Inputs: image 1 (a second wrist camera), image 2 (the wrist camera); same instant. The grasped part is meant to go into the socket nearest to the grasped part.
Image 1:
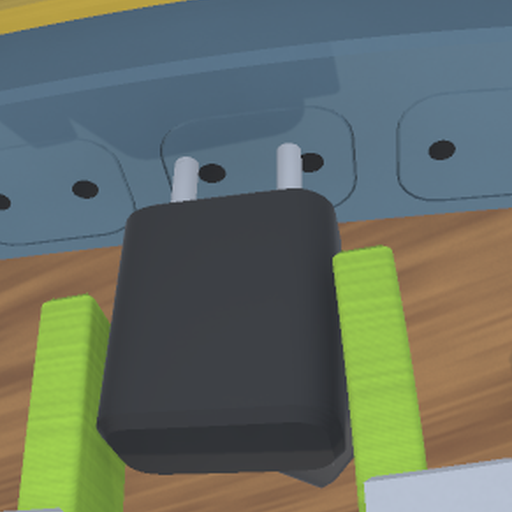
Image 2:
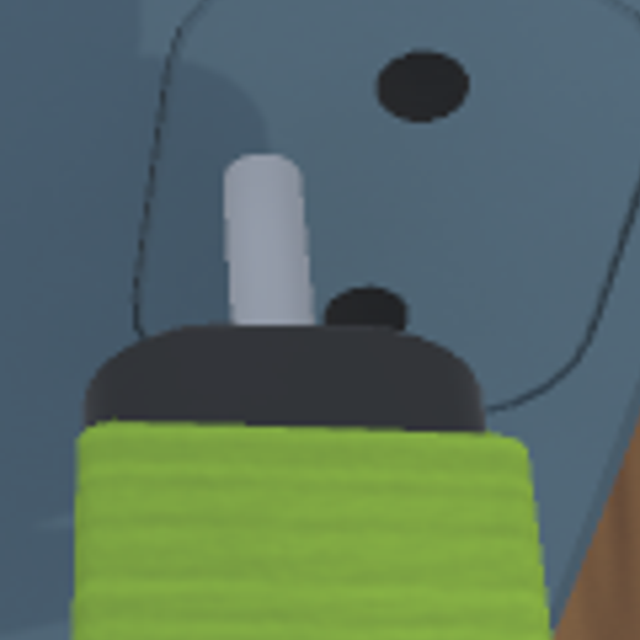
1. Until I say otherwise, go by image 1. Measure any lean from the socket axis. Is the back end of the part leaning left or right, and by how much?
Left, 3°

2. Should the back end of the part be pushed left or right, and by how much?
Right, 3°

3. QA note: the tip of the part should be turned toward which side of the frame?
Left

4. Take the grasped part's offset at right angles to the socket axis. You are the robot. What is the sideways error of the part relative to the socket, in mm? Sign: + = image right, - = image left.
-4 mm

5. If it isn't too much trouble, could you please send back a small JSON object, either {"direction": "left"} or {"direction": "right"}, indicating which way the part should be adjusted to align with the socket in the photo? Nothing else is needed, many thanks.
{"direction": "right"}

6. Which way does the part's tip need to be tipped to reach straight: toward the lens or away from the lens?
Away from the lens, by 2°.

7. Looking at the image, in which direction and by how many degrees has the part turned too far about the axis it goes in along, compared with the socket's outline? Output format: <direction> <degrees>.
counterclockwise 4

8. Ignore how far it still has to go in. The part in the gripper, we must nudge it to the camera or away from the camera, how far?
Away from the camera, 8 mm.
